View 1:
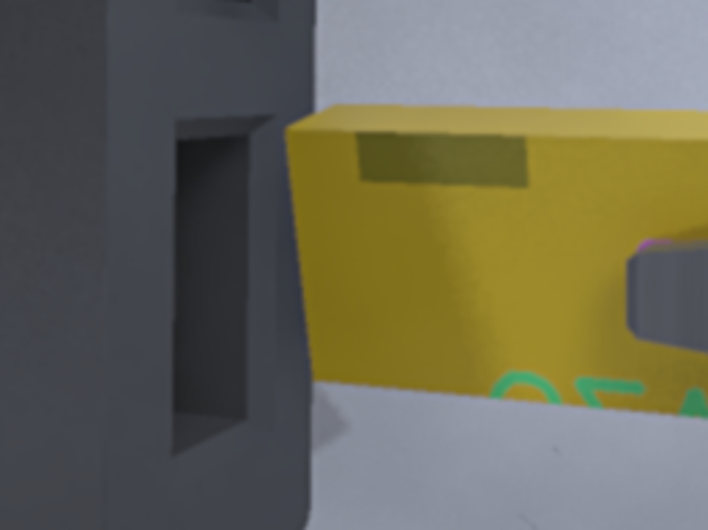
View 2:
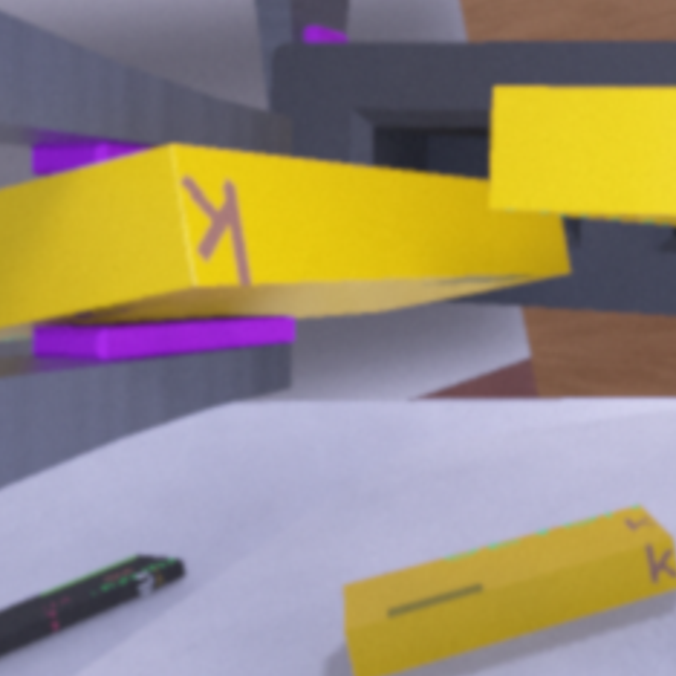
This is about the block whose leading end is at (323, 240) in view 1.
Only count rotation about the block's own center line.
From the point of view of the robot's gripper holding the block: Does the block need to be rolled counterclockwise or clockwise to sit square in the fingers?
clockwise

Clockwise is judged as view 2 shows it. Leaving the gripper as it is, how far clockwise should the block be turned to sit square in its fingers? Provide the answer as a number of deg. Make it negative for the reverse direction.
+11.2
